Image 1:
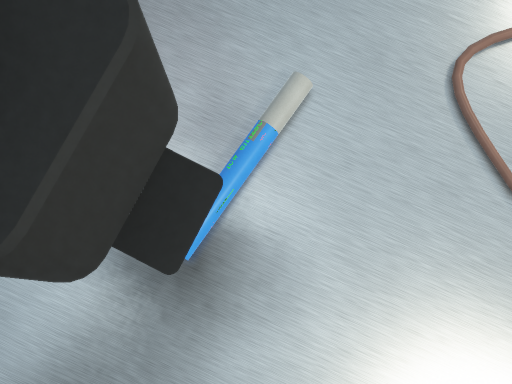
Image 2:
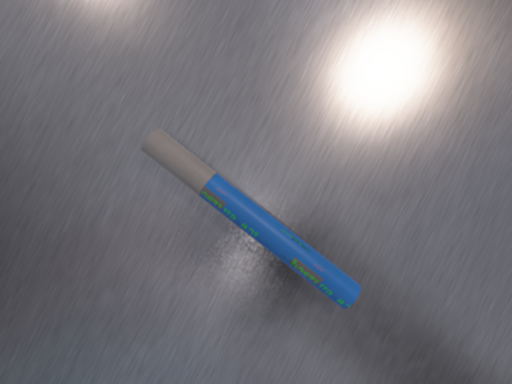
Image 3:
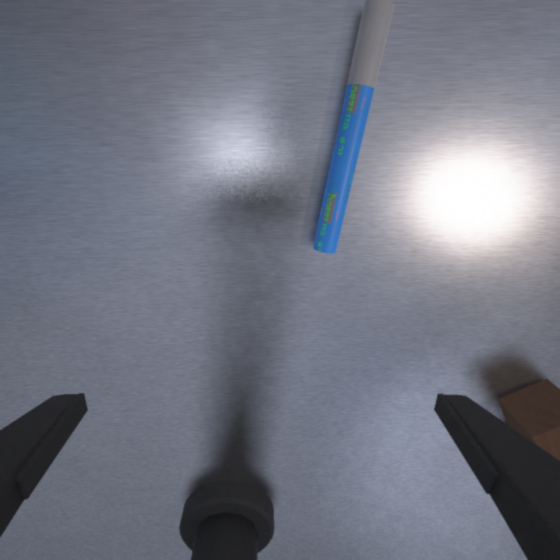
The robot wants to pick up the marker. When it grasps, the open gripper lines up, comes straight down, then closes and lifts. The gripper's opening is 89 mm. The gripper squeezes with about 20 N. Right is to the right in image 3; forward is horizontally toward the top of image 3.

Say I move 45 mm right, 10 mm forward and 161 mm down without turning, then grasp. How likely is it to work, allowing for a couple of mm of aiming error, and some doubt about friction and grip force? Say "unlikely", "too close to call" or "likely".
likely

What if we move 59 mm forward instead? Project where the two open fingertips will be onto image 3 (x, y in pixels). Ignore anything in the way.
(21, 147) and (485, 160)

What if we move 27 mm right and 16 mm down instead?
(205, 360) and (496, 362)

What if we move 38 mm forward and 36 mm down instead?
(118, 219) and (403, 225)
